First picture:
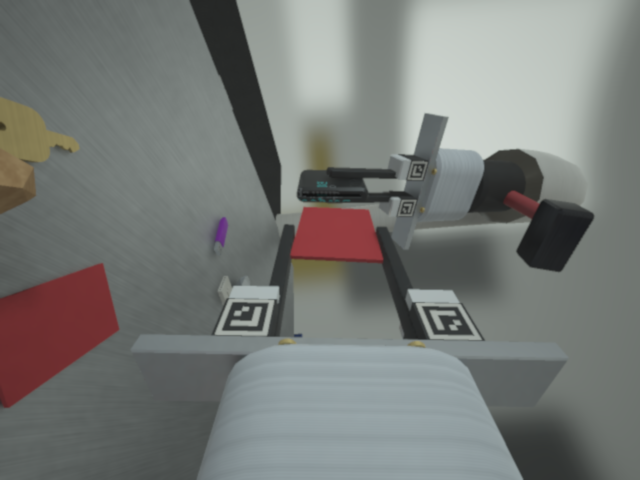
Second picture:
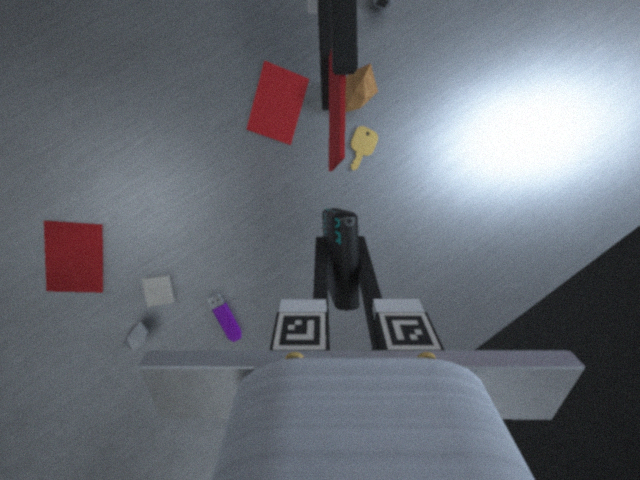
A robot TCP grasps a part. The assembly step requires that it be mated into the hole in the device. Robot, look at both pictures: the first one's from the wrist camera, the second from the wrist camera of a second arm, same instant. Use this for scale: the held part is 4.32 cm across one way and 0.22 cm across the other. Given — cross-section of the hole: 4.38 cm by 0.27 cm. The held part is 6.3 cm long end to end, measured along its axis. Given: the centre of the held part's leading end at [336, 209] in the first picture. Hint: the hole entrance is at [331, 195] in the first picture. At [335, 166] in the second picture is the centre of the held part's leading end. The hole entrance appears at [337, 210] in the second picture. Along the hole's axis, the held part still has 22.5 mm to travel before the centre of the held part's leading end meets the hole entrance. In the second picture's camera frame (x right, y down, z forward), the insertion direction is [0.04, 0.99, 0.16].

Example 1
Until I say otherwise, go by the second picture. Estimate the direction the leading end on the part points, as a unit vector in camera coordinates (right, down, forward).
[0.00, 0.99, 0.11]
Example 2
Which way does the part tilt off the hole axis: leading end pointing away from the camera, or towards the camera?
towards
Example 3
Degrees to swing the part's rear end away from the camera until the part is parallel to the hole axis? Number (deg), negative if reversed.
-3
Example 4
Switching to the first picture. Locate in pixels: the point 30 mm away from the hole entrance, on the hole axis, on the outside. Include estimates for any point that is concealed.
[333, 212]
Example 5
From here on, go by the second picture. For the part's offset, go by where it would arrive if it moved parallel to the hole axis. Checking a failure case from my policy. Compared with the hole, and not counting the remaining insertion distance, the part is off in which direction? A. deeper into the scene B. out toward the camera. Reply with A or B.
B
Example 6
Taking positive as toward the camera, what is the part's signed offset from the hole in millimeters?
+2.3 mm
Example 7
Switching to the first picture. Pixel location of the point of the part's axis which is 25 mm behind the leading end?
[336, 225]
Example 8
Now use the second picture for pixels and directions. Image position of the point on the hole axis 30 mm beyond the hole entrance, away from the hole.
[336, 151]
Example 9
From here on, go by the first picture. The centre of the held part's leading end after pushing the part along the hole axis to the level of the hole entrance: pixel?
[334, 196]
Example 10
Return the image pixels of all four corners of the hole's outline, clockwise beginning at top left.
[301, 193], [361, 194], [361, 197], [301, 196]
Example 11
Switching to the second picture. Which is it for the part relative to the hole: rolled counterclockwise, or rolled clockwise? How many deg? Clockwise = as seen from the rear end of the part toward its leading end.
1° clockwise
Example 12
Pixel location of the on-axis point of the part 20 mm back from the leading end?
[335, 125]
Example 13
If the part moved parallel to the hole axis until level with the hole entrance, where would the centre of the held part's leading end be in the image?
[336, 210]
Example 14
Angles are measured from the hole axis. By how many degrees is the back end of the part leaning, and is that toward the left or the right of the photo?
2°, toward the right.
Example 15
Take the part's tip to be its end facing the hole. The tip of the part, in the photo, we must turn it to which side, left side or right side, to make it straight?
right
